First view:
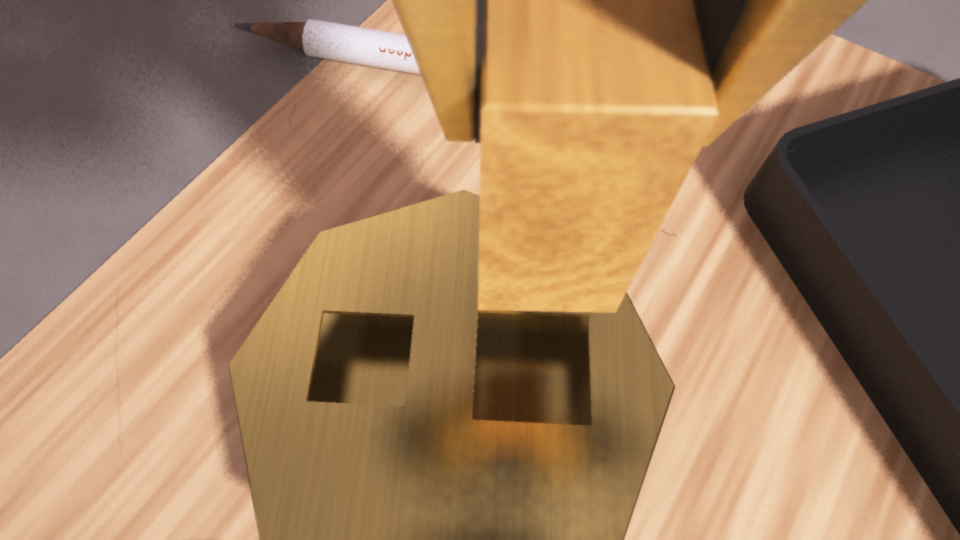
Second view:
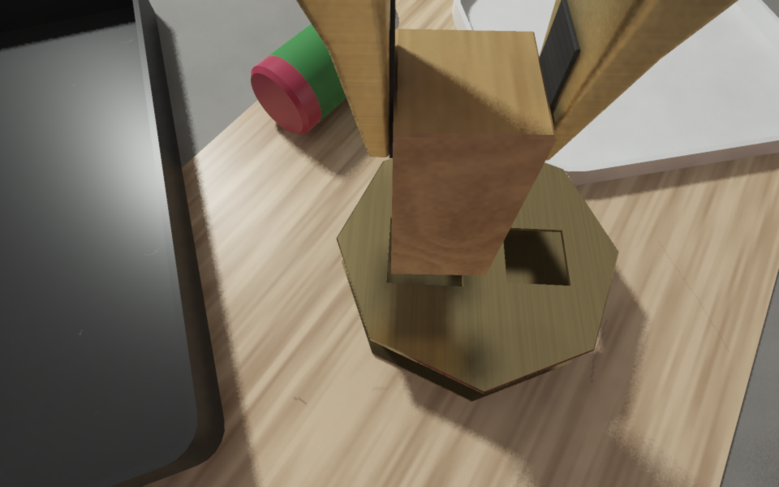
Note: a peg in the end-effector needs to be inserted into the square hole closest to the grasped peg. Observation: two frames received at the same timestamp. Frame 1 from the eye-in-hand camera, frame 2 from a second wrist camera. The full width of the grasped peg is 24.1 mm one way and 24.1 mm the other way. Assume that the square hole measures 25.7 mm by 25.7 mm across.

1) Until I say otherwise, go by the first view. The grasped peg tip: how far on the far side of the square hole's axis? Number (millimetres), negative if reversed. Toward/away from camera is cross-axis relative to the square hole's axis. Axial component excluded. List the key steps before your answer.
The first view: tip at (544, 252), square hole at (532, 365)
The second view: tip at (436, 234), square hole at (425, 250)
Let g be the gap along the axis, d the offset away from the first view's camera, and s the offset to the right in the first view
s ≈ -2.9 mm
In the first view it looks 20.5 mm out along the axis: 0.33 g + 0.94 d + 0.03 s = 20.5
In the second view it looks 4.8 mm out along the axis: 0.45 g - 0.89 d + 0.06 s = 4.8
Solving: g = 32.1 mm, d = 10.6 mm
Final answer: 10.6
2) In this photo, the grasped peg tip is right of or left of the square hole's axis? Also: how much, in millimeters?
left, 2.9 mm
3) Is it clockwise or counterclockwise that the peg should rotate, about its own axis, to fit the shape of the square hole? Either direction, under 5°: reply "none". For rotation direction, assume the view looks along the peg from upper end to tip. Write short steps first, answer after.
Across its tip, its midline runs from (482, 251) to (606, 253)
Matched to the square hole, that would run from (482, 249) to (606, 255)
So it's rolled about 2° counterclockwise
Final answer: none
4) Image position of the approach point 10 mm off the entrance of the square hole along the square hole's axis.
(536, 349)
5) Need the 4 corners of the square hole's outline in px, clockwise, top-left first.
(478, 309), (588, 314), (592, 425), (472, 419)
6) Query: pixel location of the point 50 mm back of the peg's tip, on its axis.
(589, 38)
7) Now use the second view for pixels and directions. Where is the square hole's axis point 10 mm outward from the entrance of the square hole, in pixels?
(427, 236)
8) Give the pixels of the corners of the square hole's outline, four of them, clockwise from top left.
(390, 217), (461, 220), (463, 286), (386, 282)
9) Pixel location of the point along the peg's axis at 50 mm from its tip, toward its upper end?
(467, 87)
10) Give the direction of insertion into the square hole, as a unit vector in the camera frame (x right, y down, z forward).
[-0.01, 0.46, 0.89]
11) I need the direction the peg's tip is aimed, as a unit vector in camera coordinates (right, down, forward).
[-0.01, 0.46, 0.89]
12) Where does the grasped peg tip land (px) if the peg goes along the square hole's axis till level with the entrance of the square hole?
(426, 279)
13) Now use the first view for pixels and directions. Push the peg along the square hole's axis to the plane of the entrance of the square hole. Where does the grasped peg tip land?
(530, 319)
